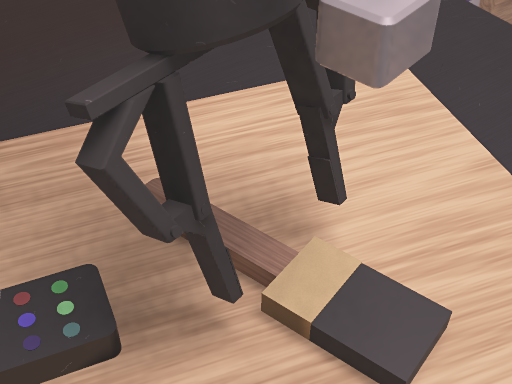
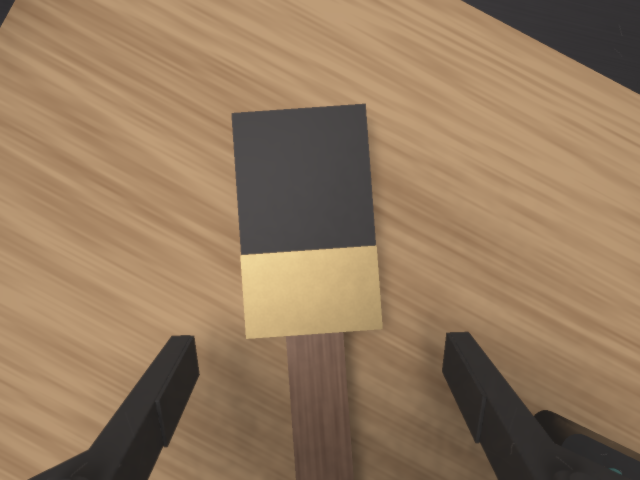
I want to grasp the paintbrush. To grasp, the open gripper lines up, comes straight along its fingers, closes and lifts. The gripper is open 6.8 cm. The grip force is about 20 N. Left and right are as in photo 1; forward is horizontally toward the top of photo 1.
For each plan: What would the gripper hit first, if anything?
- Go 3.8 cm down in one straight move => The table
